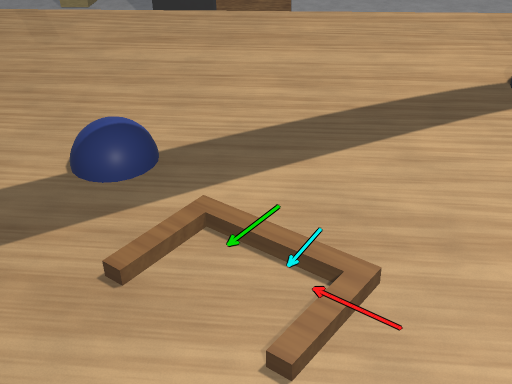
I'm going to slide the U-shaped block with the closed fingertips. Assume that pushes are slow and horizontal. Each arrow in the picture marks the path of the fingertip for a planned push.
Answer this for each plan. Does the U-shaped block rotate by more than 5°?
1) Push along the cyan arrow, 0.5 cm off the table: Yes
